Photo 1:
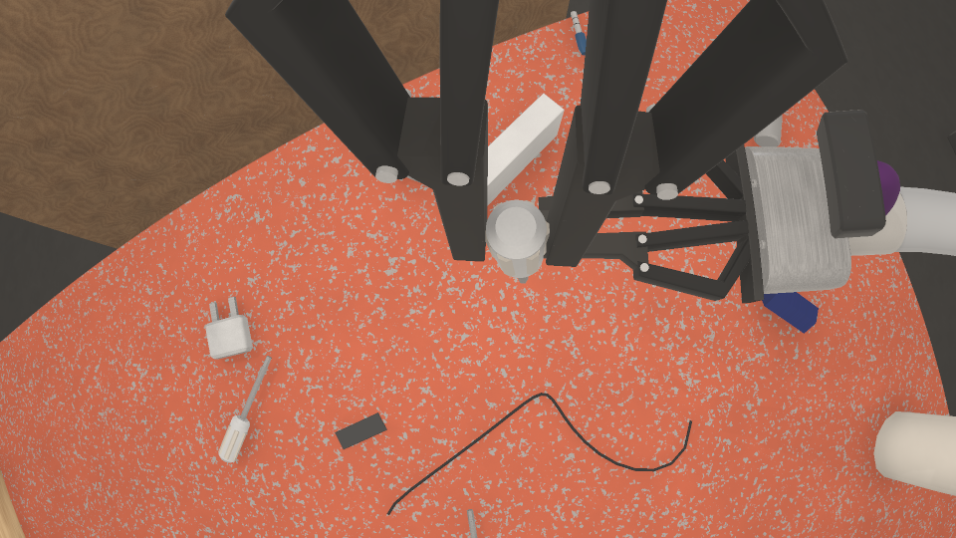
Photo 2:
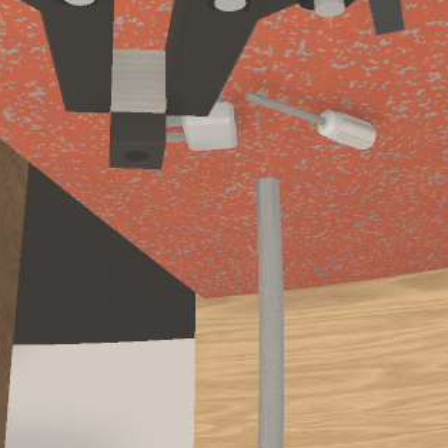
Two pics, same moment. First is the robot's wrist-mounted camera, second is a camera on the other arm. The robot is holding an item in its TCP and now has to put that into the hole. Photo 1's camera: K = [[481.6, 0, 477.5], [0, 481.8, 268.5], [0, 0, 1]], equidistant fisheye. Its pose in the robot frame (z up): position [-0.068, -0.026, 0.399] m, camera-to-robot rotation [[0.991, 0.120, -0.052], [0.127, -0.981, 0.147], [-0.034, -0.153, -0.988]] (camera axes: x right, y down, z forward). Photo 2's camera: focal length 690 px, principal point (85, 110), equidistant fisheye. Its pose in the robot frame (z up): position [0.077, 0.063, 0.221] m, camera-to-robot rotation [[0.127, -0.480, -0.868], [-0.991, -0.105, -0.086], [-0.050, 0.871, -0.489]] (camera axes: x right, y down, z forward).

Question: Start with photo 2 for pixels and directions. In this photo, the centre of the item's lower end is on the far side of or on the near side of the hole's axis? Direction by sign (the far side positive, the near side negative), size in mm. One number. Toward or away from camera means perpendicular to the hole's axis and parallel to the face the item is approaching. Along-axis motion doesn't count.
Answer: 13.6

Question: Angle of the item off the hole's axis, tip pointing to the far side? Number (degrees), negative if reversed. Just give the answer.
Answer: -5

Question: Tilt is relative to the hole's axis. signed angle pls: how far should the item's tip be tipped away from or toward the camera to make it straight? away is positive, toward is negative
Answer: +5°

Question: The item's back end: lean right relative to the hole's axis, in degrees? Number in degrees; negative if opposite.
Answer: -1
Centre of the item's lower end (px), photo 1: (523, 278)
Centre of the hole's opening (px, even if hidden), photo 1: (538, 220)
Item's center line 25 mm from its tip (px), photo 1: (522, 271)
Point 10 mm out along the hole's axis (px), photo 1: (540, 215)
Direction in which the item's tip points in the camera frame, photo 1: [0.11, 0.15, 0.98]
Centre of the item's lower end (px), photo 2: (267, 180)
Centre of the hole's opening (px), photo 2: (136, 157)
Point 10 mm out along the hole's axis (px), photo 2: (135, 200)
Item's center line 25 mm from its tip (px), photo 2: (270, 289)
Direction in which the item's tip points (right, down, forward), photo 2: [0.05, -0.91, 0.42]
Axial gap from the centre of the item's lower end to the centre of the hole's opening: 0.3 mm
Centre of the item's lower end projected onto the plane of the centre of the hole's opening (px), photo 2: (267, 178)
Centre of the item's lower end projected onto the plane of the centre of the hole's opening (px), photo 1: (522, 278)

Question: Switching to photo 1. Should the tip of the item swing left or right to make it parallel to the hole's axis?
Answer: Left

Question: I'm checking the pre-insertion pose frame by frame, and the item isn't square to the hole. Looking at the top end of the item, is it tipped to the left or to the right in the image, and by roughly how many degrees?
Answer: To the left, about 5°
